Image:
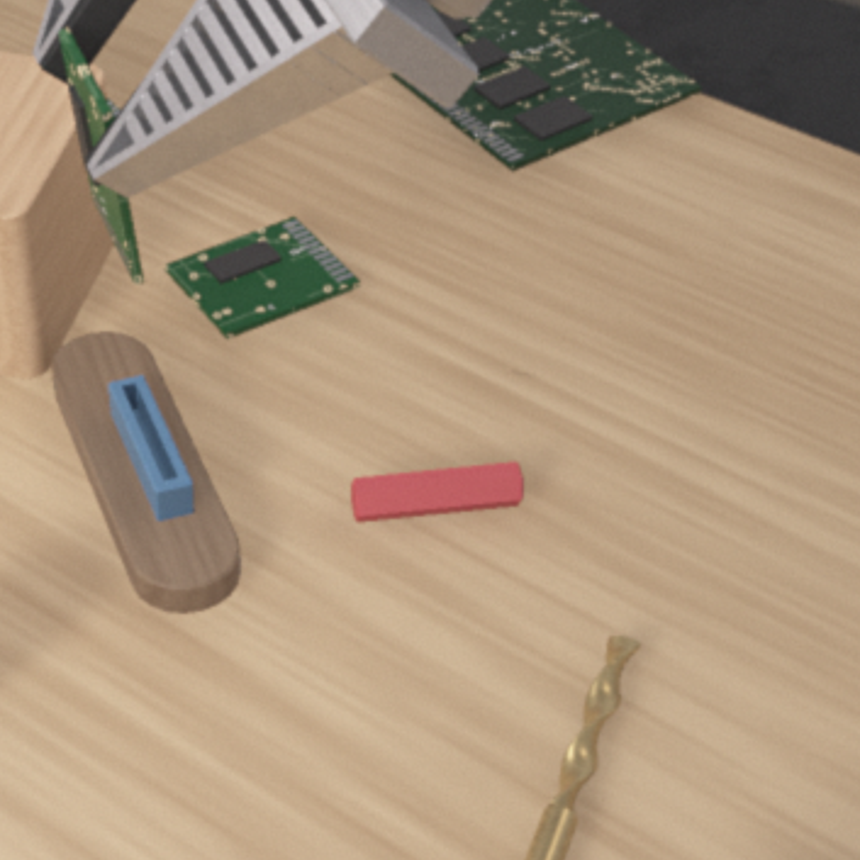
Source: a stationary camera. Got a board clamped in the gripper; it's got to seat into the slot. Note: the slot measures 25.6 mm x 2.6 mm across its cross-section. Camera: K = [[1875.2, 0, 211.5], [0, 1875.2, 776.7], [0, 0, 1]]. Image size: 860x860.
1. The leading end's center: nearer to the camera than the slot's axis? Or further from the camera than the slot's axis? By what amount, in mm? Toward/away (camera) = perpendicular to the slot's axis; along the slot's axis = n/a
further, 5.1 mm

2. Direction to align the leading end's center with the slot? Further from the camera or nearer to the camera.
nearer

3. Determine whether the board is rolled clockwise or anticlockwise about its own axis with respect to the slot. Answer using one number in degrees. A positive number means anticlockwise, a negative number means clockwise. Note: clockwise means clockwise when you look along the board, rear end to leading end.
0
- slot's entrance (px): x=149, y=430
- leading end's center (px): x=118, y=241
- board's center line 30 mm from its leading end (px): x=84, y=69
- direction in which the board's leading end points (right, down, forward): [0.12, 0.61, 0.78]
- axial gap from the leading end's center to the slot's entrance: 35.0 mm
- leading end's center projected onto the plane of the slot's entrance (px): x=132, y=412
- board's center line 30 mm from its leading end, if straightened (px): x=103, y=68
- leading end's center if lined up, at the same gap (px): x=136, y=260
